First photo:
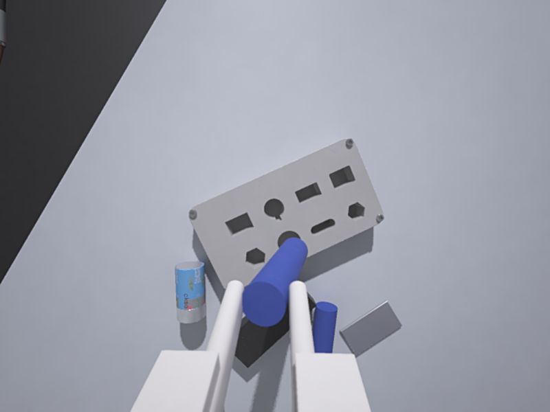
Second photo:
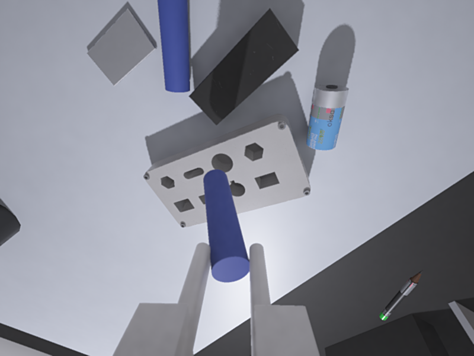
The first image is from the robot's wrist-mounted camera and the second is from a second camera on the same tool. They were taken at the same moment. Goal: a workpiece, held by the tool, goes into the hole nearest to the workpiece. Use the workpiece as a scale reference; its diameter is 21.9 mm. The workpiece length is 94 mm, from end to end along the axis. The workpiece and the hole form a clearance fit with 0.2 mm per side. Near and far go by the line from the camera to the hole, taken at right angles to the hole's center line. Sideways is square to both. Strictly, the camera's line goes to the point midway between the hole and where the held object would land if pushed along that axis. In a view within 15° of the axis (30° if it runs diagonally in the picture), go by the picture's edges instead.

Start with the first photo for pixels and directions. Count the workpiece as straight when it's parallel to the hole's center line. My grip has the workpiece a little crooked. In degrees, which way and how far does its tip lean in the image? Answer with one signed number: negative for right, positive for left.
-16°

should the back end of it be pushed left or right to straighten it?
right

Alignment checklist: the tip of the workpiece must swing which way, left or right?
left
